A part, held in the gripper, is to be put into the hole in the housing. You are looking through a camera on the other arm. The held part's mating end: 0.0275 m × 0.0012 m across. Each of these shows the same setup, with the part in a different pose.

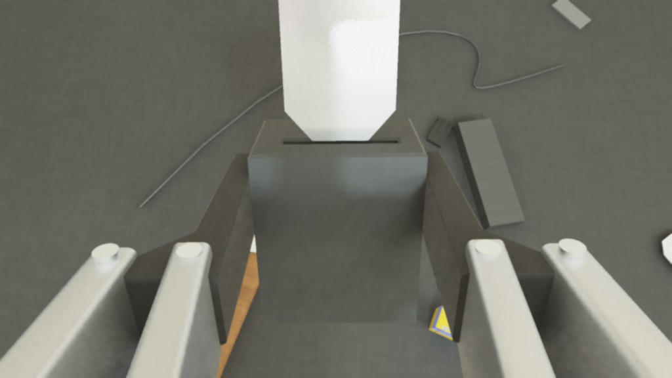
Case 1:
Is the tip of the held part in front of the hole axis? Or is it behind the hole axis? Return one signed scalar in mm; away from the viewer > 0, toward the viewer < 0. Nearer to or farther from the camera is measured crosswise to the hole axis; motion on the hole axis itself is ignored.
0.0

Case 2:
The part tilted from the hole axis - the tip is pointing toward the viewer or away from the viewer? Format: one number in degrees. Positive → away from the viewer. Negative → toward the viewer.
0

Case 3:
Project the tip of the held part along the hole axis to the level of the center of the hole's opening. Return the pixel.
(340, 140)

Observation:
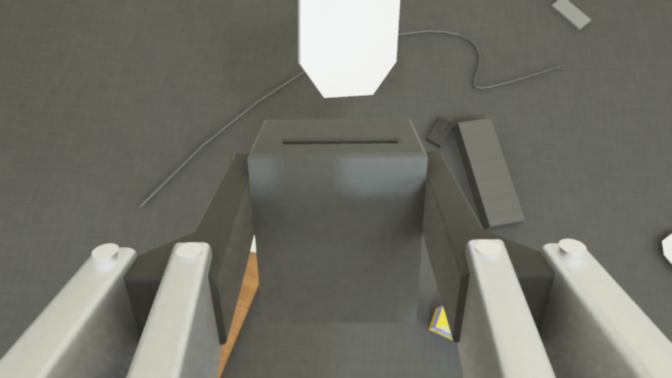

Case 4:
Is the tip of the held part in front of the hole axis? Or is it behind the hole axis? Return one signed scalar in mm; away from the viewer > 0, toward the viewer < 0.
0.1

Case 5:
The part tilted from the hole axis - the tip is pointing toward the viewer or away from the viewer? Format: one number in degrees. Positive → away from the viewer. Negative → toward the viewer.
-6

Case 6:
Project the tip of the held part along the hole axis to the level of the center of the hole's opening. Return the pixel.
(348, 140)

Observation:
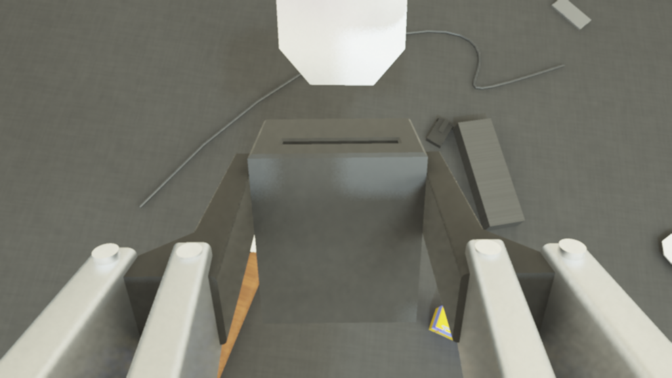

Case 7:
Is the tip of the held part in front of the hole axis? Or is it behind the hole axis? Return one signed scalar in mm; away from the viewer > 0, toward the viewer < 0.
-9.0

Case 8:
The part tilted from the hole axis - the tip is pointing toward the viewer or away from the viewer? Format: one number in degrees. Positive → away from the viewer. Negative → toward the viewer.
0

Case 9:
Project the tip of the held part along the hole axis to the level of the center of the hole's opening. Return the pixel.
(342, 153)

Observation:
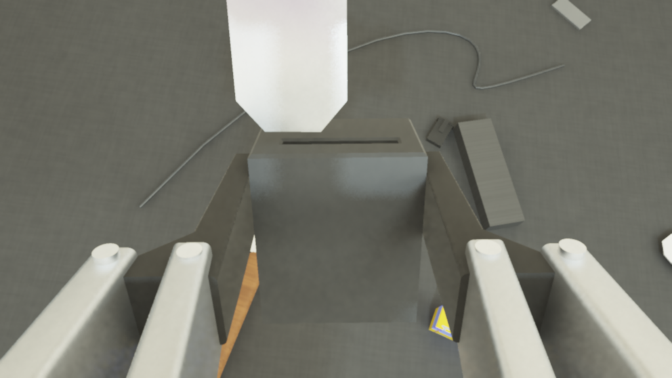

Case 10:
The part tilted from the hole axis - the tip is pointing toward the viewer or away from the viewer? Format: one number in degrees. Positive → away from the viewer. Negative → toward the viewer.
-1

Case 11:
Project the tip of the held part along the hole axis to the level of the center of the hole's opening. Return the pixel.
(293, 141)

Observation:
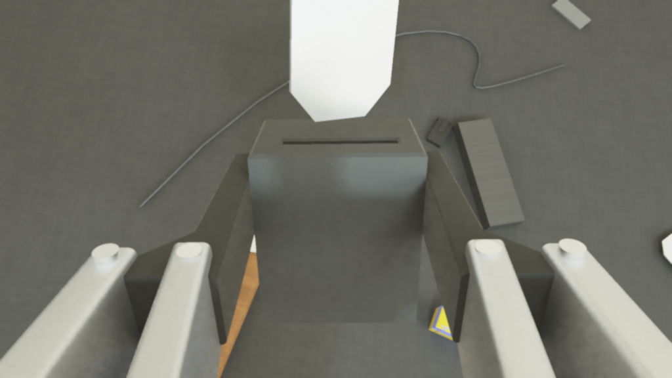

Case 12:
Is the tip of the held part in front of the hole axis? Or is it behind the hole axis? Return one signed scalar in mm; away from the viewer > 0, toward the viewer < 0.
2.0

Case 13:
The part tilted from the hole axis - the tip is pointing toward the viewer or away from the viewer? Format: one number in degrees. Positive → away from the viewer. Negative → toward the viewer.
2

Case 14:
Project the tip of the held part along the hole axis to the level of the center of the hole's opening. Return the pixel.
(340, 138)

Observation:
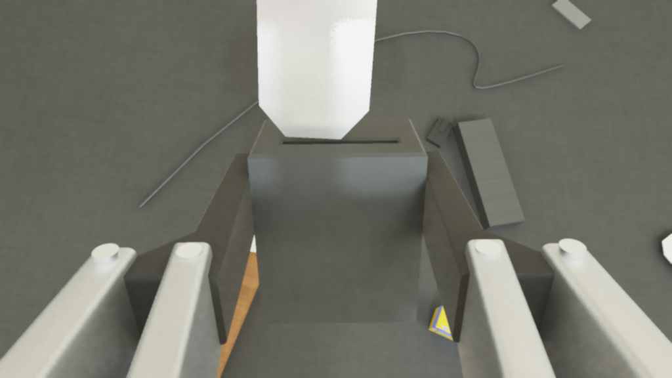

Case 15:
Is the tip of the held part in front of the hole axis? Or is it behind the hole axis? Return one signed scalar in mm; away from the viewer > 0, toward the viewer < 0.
1.3

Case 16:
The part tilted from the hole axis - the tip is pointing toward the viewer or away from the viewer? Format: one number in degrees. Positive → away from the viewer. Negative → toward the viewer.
0

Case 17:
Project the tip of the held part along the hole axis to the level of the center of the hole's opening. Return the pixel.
(313, 139)

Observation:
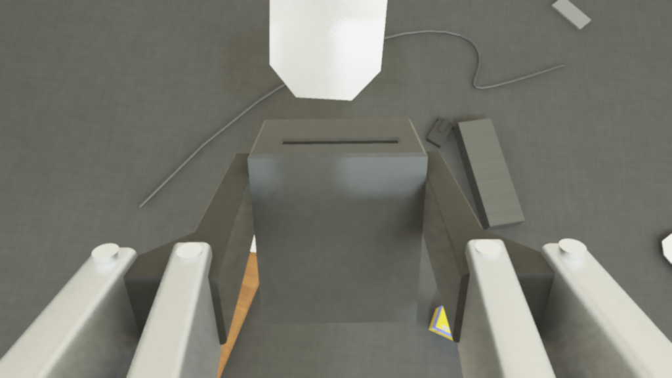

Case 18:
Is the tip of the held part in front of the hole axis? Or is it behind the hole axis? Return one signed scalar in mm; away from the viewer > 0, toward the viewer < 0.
5.0

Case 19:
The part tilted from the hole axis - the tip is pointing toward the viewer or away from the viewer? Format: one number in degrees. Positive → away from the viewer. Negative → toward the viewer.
2

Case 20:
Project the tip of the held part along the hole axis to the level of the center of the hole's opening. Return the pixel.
(324, 134)

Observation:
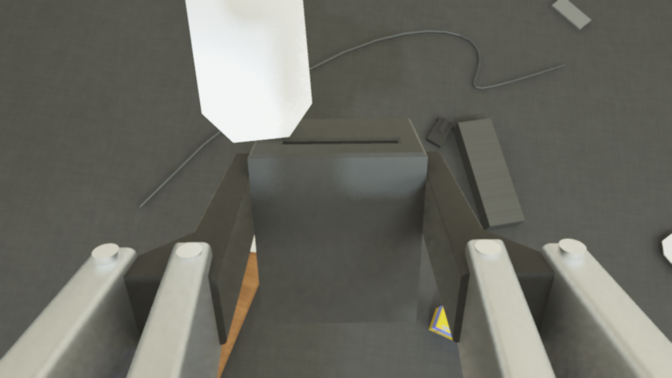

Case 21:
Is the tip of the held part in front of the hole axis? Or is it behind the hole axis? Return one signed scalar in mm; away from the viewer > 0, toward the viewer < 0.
2.2

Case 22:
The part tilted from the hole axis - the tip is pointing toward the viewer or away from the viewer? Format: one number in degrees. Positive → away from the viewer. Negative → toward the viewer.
-10

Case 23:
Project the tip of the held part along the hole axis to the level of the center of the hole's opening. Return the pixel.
(261, 140)
